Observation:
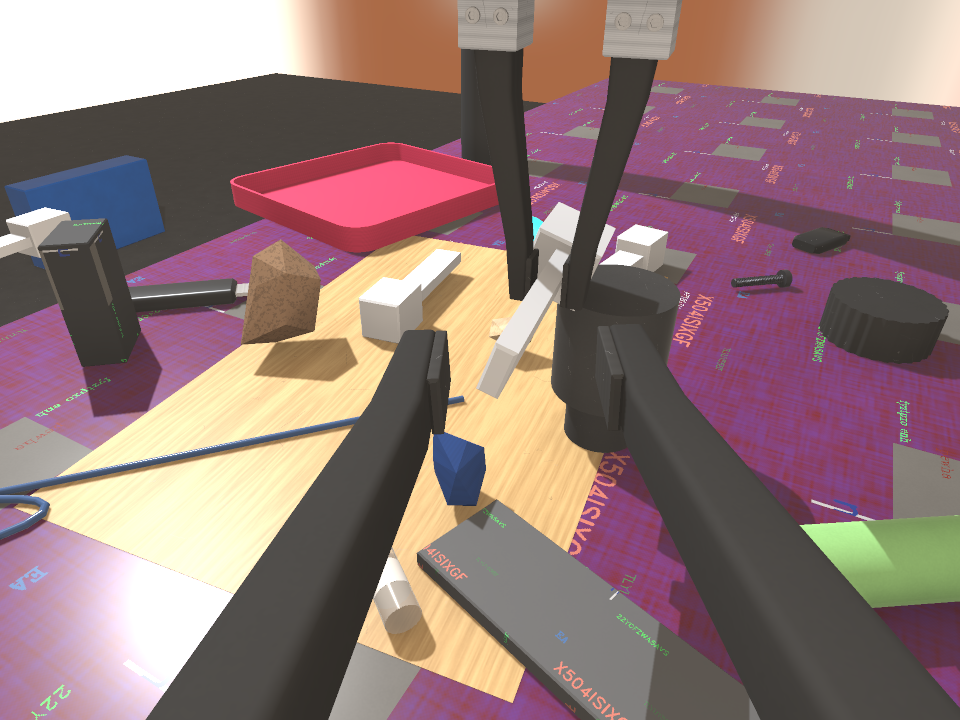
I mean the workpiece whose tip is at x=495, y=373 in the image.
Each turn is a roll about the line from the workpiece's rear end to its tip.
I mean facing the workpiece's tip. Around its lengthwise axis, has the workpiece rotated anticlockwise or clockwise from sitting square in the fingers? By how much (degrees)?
Clockwise, 19 deg
